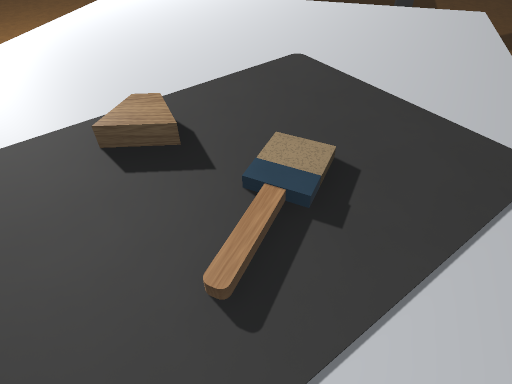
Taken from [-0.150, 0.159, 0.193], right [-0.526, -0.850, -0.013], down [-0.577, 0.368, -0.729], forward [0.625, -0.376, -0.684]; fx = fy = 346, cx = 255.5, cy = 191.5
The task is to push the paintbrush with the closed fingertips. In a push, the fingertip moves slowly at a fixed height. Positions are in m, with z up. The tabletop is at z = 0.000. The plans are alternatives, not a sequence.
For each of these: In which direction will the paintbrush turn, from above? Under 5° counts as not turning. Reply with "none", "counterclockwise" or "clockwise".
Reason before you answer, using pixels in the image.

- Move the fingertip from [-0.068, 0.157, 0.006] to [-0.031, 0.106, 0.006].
Center of mass: [278, 186]
Path: [181, 362] to [233, 267]
The line of the push goes through the center of mass.
That leaves almost no lever to turn it.
Answer: none

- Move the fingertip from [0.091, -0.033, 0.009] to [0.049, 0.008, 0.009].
Center of mass: [278, 186]
Path: [294, 117] to [286, 151]
Looking along the push, its line passes 0.001 m right of the center of mass.
That leaves almost no lever to turn it.
Answer: none

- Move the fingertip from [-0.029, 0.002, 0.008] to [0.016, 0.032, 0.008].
Center of mass: [278, 186]
Path: [352, 202] to [285, 182]
Looking along the push, its line passes 0.006 m right of the center of mass.
Pushing on the right turns it counterclockwise.
Answer: counterclockwise

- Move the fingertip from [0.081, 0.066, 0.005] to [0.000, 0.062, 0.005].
Center of mass: [278, 186]
Path: [211, 158] to [264, 212]
Looking along the push, its line passes 0.025 m right of the center of mass.
Pushing on the right turns it counterclockwise.
Answer: counterclockwise

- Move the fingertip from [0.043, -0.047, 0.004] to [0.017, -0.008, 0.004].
Center of mass: [278, 186]
Path: [337, 139] to [322, 168]
Looking along the push, its line passes 0.025 m left of the center of mass.
Pushing on the left turns it clockwise.
Answer: clockwise

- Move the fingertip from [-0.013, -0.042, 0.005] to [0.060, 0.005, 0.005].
Center of mass: [278, 186]
Path: [377, 172] to [281, 147]
Looking along the push, its line passes 0.052 m right of the center of mass.
Pushing on the right turns it counterclockwise.
Answer: counterclockwise
